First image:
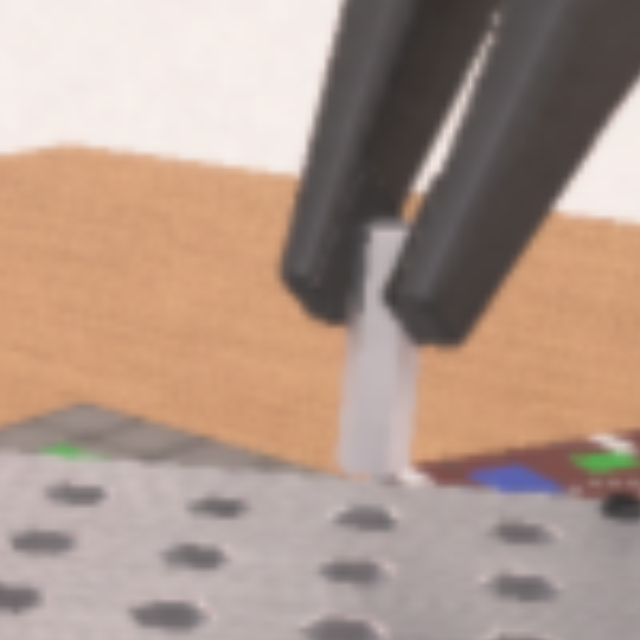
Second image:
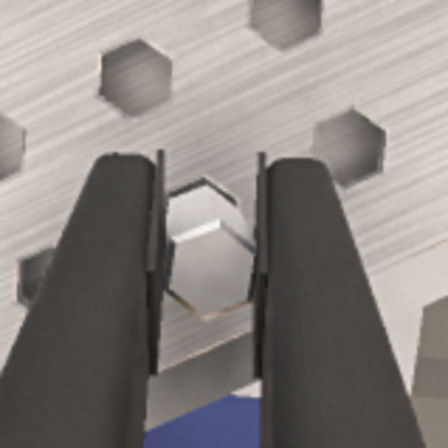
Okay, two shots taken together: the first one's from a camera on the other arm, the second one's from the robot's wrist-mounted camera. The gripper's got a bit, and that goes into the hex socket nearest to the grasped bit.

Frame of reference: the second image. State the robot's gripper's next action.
Turn the bit 4 degrees anticlockwise, as seen from its back end. Then push it straight in.
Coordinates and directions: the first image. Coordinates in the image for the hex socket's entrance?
[366, 517]
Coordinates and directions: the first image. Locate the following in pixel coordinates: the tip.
[371, 470]
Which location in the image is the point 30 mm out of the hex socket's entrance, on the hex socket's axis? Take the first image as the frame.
[391, 301]
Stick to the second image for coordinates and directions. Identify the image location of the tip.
[201, 224]
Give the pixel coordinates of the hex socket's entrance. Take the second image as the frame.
[200, 217]
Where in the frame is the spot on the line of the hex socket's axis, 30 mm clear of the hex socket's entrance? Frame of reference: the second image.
[199, 249]
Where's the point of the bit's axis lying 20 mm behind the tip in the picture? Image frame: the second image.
[206, 250]
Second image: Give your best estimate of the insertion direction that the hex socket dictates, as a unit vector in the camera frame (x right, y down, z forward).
[0.01, -0.12, 0.99]
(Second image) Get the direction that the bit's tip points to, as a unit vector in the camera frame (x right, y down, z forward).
[-0.02, -0.14, 0.99]
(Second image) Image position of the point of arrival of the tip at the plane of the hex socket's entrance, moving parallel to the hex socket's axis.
[201, 218]
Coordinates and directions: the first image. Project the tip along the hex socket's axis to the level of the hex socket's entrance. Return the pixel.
[366, 517]
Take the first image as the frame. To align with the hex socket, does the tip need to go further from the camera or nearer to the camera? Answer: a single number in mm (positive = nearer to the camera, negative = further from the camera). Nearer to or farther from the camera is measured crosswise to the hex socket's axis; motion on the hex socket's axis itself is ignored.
0.1
